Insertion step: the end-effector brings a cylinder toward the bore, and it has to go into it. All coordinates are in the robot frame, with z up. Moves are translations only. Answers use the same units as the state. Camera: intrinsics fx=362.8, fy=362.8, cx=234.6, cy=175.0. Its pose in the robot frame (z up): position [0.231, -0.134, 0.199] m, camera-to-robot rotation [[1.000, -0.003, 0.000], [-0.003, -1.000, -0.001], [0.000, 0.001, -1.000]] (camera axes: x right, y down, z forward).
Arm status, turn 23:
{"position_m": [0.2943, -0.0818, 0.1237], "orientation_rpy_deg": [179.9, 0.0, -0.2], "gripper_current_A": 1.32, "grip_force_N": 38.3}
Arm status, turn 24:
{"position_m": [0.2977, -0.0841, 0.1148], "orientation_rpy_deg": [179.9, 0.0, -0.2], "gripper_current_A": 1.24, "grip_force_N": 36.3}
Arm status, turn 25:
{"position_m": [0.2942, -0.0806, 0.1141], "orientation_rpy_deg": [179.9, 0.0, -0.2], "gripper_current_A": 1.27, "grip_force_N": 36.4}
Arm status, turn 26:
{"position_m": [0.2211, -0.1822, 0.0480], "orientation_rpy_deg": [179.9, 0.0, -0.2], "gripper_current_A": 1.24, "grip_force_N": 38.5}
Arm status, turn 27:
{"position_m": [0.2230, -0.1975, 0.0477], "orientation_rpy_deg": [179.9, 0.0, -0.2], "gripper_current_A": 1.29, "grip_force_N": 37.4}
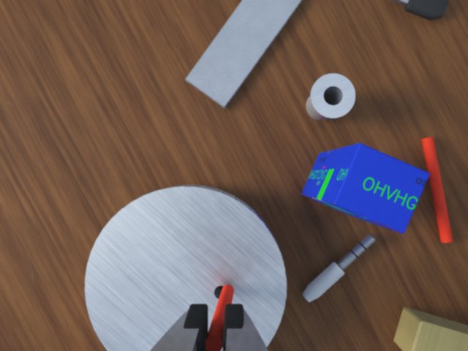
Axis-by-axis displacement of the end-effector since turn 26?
[0.0019, -0.0153, -0.0003]

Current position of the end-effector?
[0.2230, -0.1975, 0.0477]
